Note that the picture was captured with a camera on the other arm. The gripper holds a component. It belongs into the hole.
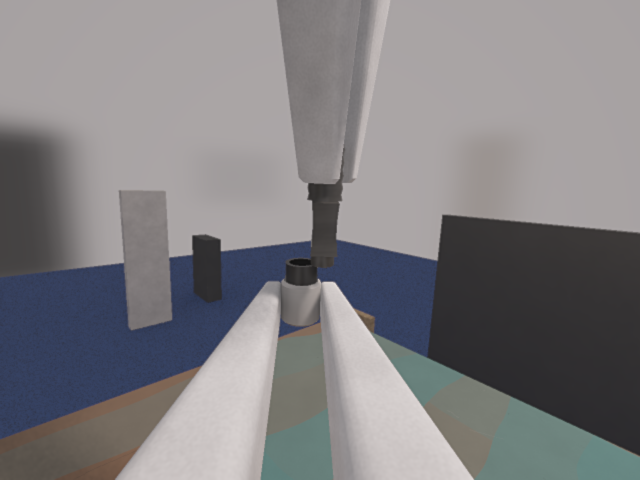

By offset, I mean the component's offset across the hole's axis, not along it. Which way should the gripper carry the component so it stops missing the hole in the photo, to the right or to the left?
It should carry it to the left.
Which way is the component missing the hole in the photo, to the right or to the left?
It's missing it to the right.
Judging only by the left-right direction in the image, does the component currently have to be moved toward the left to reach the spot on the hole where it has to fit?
Yes
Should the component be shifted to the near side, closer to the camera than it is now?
No
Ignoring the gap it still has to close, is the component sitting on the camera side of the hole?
Yes
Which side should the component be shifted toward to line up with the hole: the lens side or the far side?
the far side
